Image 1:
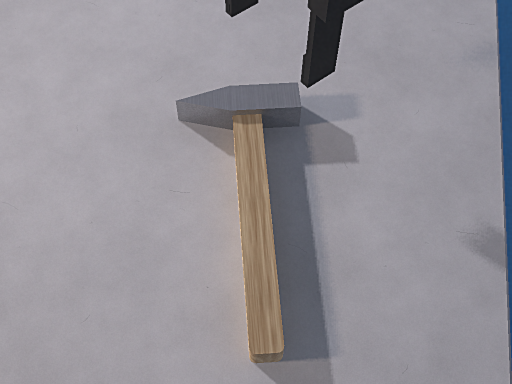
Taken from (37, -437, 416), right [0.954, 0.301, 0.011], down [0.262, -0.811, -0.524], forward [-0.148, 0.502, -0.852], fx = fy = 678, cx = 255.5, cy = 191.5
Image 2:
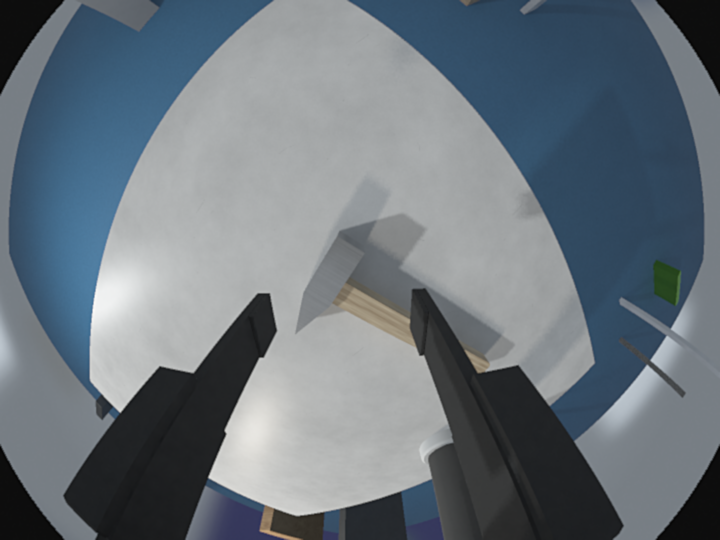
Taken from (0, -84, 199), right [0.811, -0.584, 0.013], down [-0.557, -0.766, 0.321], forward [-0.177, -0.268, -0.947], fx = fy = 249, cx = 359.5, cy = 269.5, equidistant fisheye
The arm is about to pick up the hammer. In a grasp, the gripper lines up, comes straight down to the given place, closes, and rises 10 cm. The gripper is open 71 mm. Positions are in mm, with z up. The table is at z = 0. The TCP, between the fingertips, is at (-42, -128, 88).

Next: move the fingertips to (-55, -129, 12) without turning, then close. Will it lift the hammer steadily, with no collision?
Yes.
